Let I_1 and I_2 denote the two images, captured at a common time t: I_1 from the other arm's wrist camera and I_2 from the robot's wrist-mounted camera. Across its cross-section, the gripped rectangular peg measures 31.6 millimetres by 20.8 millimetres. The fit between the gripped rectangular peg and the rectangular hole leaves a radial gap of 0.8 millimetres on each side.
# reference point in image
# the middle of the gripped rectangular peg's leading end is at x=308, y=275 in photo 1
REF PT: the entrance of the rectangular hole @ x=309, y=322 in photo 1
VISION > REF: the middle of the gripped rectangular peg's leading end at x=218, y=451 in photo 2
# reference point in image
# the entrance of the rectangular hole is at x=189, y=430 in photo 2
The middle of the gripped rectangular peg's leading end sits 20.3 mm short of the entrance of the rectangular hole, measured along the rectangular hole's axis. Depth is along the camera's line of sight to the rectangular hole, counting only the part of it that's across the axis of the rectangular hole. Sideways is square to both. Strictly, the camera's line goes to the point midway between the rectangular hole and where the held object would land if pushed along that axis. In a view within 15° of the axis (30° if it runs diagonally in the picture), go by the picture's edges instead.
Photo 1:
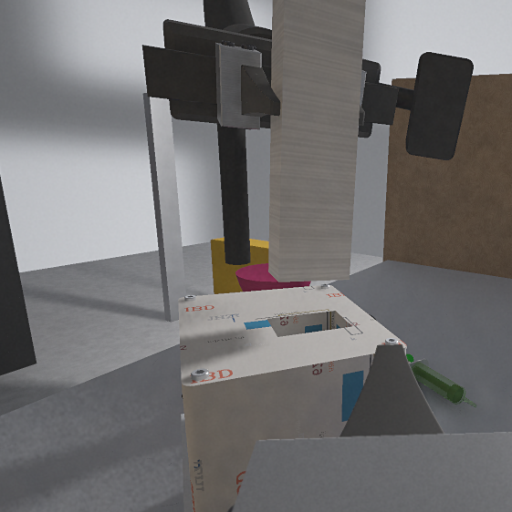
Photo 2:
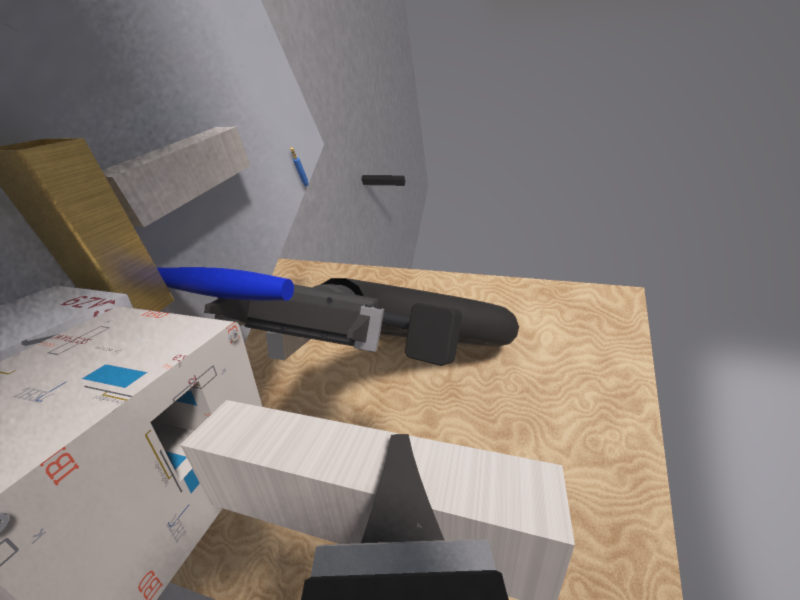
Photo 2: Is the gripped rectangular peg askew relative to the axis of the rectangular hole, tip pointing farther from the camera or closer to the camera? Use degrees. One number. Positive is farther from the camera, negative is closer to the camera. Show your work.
Tip at x=218, y=451
50 mm back along its center line: x=340, y=481
If it were straight, that would be at x=342, y=482
The difference has a component of 2.5 px closer to the camera
At about 0.91 px/mm, that's 2.5 / 0.91 = 2.7 mm
Its tail end leans asin(2.7 / 50) = 3° that way, so its tip points farther from the camera
Answer: +3

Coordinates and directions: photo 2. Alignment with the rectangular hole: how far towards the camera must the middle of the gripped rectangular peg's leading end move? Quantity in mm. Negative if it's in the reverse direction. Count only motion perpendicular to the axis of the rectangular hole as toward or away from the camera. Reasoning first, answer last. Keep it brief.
Photo 2: tip at x=218, y=451, rectangular hole at x=189, y=430
Photo 1: tip at x=308, y=275, rectangular hole at x=309, y=322
Let g be the gap along the axis, d the offset away from photo 2's camera, and s the offset downward in photo 2
s ≈ 4.7 mm
In photo 2 it looks 12.3 mm out along the axis: 0.76 g + 0.65 d - 0.01 s = 12.3
In photo 1 it looks 21.3 mm out along the axis: 0.93 g - 0.27 d + 0.24 s = 21.3
Solving: g = 20.3 mm, d = -4.8 mm
Answer: -4.8
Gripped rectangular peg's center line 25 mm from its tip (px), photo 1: x=310, y=220
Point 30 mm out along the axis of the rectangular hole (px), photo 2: x=253, y=445
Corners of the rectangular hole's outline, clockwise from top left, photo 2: x=150, y=422, x=198, y=380, x=220, y=436, x=180, y=481
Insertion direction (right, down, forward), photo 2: [-0.97, -0.10, 0.23]
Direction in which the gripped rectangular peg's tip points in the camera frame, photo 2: [-0.96, -0.07, 0.28]
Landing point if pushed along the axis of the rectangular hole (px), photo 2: x=175, y=440
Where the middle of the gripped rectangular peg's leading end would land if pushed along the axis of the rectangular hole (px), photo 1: x=308, y=317

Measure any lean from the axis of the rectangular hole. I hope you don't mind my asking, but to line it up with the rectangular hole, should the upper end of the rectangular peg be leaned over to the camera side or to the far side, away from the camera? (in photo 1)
Camera side

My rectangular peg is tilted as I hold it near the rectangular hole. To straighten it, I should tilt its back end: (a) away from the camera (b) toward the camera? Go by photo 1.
b
